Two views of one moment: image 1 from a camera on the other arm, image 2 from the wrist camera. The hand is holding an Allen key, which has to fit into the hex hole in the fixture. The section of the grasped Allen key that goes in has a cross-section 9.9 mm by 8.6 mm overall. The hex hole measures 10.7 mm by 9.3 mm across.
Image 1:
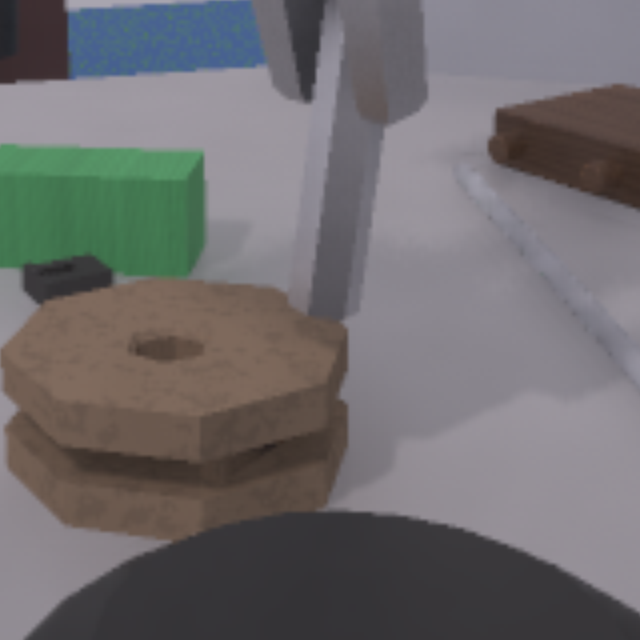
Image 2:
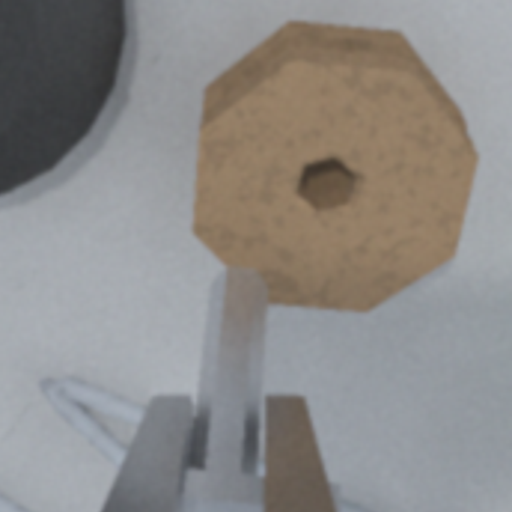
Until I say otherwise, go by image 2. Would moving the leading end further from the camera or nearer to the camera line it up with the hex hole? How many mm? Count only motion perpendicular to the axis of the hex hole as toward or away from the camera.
Nearer, 15.2 mm
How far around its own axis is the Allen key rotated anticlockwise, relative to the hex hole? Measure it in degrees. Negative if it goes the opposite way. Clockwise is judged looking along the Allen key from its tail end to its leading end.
-23
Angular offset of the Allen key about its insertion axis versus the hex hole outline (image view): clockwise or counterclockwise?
clockwise
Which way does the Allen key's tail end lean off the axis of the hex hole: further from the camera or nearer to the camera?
Further
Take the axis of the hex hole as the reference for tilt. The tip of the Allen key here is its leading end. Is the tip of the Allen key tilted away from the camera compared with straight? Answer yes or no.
no
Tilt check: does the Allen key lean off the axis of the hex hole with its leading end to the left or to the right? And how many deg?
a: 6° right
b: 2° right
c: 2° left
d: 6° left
b
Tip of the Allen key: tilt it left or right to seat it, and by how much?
Left by 2°
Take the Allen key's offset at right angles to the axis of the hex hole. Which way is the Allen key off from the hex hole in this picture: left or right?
left
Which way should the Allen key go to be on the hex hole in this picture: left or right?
right
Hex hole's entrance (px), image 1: (169, 343)
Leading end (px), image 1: (322, 311)
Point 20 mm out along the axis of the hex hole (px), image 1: (165, 210)
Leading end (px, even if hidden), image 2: (239, 284)
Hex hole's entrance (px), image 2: (326, 187)
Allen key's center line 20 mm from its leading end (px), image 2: (232, 366)
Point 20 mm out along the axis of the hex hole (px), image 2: (332, 249)
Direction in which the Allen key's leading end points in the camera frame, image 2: [0.04, -0.67, 0.74]
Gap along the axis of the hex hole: 5.7 mm
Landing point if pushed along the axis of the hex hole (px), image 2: (240, 266)
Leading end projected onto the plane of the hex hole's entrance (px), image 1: (322, 350)
